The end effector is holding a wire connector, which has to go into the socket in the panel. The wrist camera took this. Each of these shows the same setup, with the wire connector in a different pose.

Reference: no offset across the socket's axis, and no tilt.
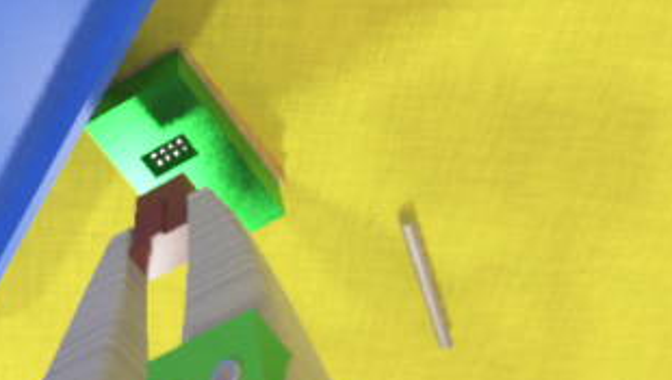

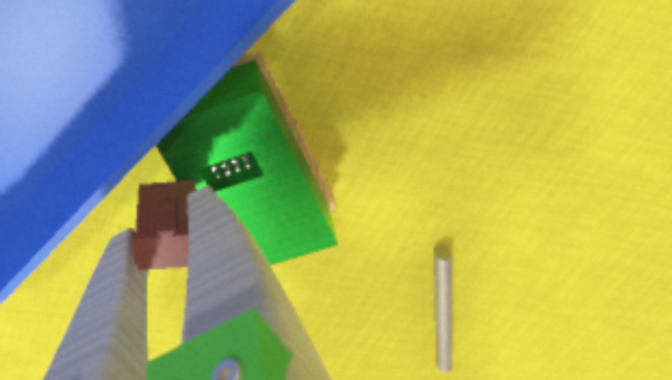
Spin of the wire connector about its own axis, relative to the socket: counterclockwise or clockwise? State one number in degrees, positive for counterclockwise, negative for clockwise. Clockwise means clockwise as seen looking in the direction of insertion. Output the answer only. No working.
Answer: -19

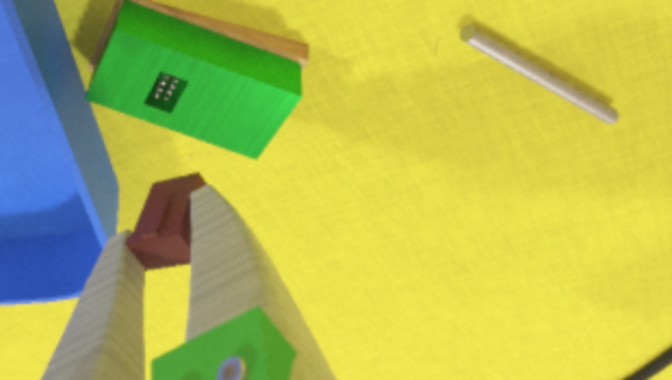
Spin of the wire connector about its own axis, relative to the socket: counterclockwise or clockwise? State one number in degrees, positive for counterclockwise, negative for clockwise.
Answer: -35

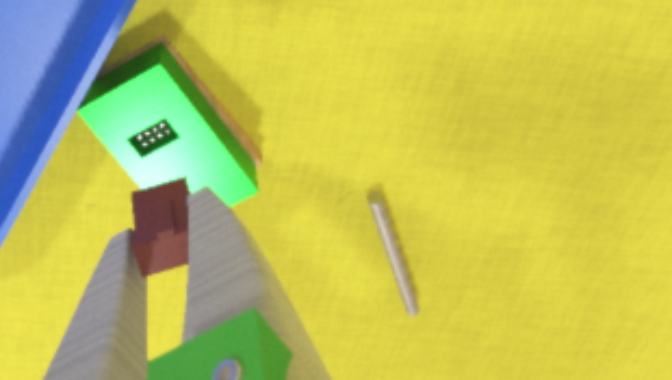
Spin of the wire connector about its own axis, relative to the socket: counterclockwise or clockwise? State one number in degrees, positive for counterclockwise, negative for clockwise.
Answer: -20

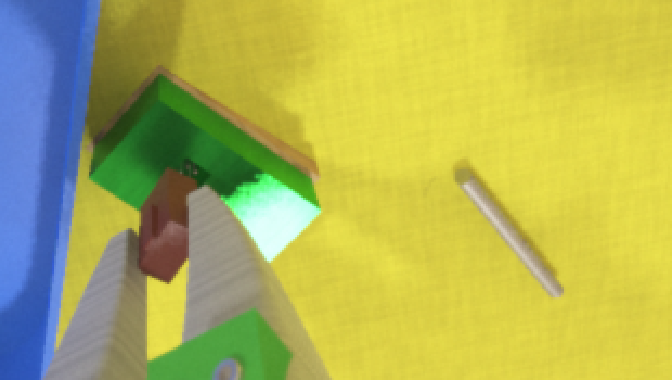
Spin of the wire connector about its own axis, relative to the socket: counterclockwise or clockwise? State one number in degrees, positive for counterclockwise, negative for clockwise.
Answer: 9

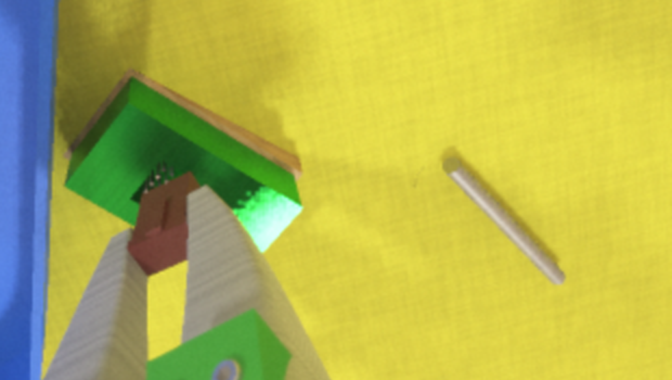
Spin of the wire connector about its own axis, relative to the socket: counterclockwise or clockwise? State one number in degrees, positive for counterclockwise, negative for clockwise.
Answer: -23

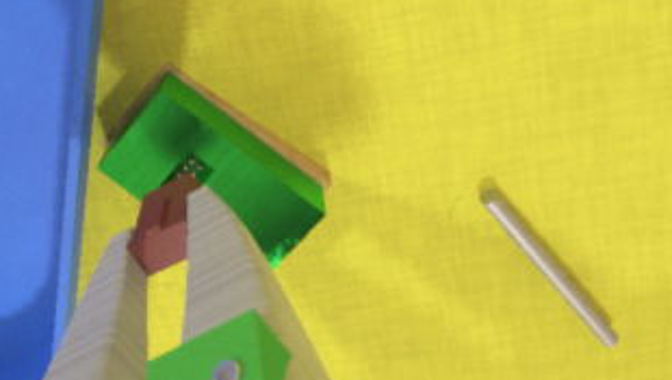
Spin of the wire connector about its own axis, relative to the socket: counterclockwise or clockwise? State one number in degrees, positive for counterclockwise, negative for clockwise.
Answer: -20

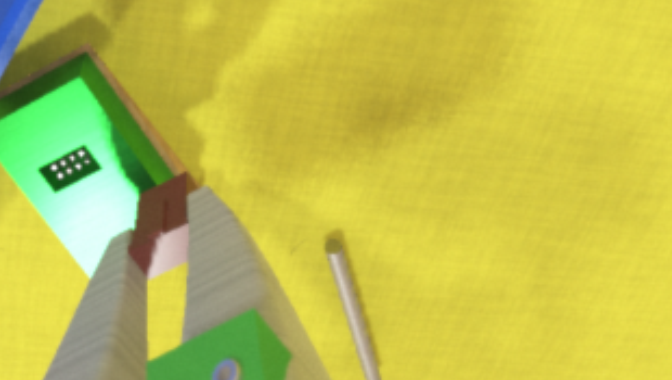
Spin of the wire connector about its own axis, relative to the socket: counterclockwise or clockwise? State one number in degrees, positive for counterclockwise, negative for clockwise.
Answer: 1
